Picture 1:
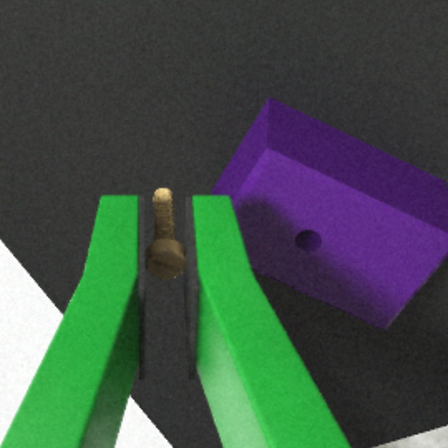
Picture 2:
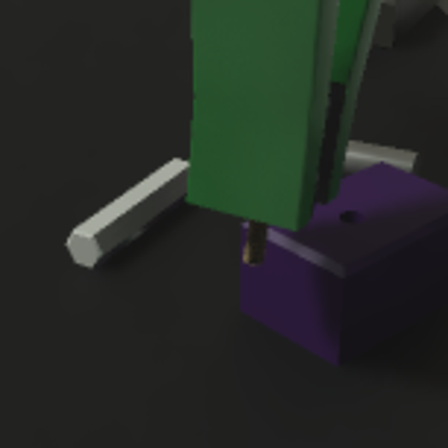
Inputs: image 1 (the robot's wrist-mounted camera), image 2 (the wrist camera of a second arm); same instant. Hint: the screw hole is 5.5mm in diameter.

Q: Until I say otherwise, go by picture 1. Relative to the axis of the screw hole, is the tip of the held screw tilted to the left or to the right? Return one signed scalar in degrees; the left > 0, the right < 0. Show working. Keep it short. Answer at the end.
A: Tip at [163, 195]
20 mm back along its center line: [165, 264]
If it were straight, that would be at [148, 259]
The difference has a component of 17.5 px to the right
At about 5.48 px/mm, that's 17.5 / 5.48 = 3.2 mm
Its tail end leans asin(3.2 / 20) = 9° that way, so its tip points to the left
So: +9
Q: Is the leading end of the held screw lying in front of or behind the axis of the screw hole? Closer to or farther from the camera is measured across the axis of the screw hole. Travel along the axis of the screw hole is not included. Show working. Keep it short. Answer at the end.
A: Picture 1: tip at [163, 195], screw hole at [308, 240]
Picture 2: tip at [253, 261], screw hole at [352, 217]
Let g be the gap along the axis, d the offset away from picture 1's camera, and s the offset to the right in picture 1
s ≈ -30.2 mm
In picture 1 it looks -8.6 mm out along the axis: 0.62 g + 0.78 d + 0.11 s = -8.6
In picture 2 it looks -9.6 mm out along the axis: 0.88 g - 0.15 d + 0.45 s = -9.6
Solving: g = 3.0 mm, d = -9.1 mm
So: In front
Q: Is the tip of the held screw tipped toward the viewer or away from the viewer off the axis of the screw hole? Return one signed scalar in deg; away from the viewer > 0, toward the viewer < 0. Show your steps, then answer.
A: Tip at [163, 195]
20 mm back along its center line: [165, 264]
If it were straight, that would be at [148, 259]
The difference has a component of 4.1 px away from the viewer
At about 4.32 px/mm, that's 4.1 / 4.32 = 0.9 mm
Its tail end leans asin(0.9 / 20) = 3° that way, so its tip points toward the viewer
So: -3
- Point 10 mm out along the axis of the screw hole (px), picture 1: [309, 273]
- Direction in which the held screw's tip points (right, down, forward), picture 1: [0.00, -0.50, 0.87]
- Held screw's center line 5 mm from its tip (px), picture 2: [256, 237]
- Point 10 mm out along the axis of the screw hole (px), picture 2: [355, 173]
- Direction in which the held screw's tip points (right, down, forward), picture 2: [-0.14, 0.91, 0.40]
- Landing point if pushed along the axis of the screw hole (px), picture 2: [253, 275]
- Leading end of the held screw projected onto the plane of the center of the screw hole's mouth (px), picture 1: [165, 186]
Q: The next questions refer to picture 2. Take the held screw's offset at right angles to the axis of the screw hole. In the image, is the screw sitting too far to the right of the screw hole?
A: No
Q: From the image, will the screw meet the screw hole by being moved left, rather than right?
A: No
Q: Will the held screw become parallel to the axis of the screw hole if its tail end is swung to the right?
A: No
